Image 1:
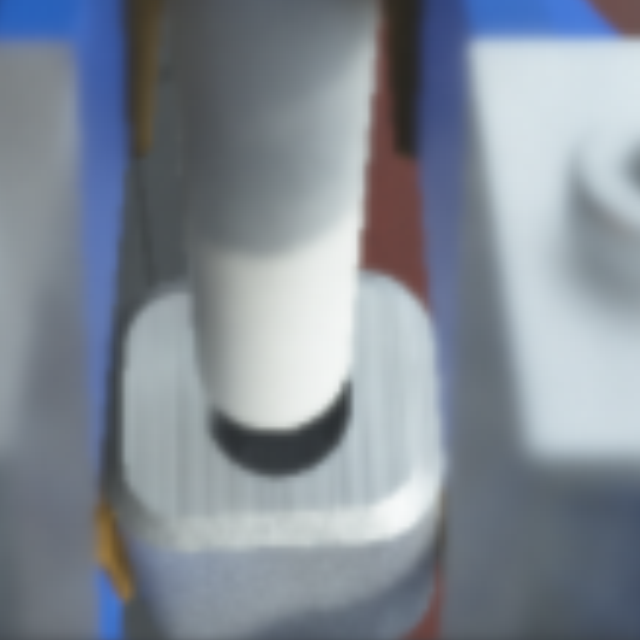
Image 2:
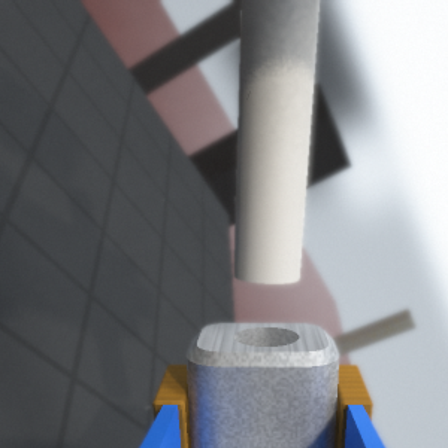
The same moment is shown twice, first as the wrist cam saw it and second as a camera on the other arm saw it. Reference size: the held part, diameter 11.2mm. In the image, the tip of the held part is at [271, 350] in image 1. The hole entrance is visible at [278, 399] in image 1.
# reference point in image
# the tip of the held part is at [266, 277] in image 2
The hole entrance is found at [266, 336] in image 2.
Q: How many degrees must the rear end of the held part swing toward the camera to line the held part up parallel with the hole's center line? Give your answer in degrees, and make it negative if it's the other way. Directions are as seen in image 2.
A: 0

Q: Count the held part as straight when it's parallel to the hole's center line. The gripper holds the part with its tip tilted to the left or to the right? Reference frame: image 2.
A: The tip is tilted to the left.

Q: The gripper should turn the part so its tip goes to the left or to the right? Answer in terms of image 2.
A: So the tip goes to the right.
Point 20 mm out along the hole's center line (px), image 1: [265, 300]
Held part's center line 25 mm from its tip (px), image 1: [272, 206]
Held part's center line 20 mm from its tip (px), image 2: [273, 149]
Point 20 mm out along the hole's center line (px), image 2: [266, 219]
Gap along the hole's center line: 10 mm
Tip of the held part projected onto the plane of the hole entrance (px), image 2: [266, 336]
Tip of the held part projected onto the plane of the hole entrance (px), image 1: [277, 399]
